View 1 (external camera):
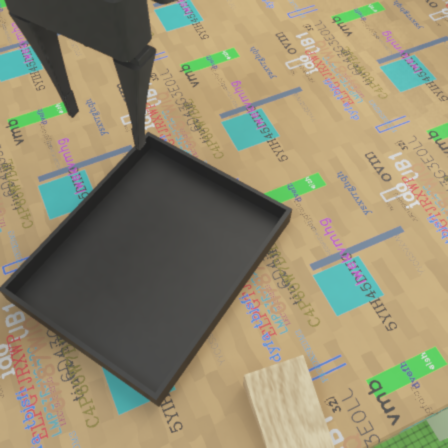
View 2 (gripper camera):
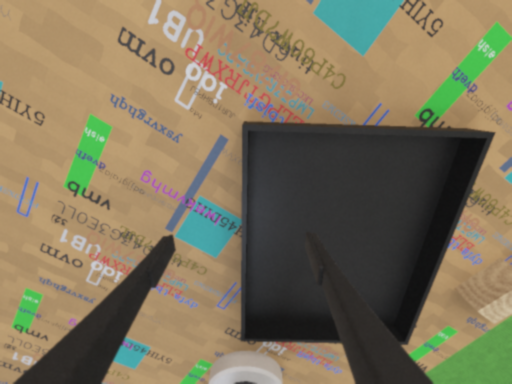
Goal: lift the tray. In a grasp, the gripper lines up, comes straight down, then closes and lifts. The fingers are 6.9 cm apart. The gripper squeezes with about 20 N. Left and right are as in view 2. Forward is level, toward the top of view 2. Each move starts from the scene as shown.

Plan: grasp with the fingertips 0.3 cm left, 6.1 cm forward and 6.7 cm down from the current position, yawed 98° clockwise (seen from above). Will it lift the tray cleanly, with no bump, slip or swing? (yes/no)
no

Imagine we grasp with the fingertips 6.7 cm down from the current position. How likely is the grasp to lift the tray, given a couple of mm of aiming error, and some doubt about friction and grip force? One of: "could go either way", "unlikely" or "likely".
likely

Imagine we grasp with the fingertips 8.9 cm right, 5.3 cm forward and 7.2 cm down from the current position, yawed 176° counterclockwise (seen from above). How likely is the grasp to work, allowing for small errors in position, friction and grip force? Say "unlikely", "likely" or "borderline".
unlikely

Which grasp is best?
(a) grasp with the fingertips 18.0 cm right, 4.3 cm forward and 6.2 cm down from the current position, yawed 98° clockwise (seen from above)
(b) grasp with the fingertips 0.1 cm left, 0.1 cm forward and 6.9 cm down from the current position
(b)

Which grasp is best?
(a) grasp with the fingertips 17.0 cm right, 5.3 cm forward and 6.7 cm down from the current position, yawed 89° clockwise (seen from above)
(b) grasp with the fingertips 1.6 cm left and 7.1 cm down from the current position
(b)
